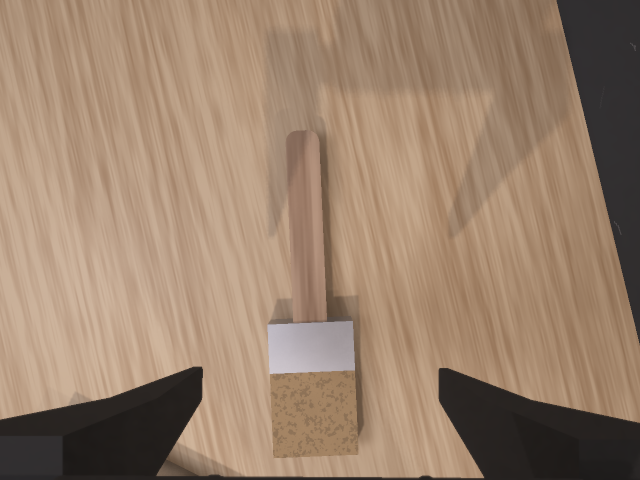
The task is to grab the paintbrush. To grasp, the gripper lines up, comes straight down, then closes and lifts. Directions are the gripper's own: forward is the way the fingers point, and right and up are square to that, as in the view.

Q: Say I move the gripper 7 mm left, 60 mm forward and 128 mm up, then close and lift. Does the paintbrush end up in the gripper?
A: No.

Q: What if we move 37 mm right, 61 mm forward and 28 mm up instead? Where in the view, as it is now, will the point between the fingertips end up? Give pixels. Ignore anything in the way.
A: (387, 290)

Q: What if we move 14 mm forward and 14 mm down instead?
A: (320, 402)
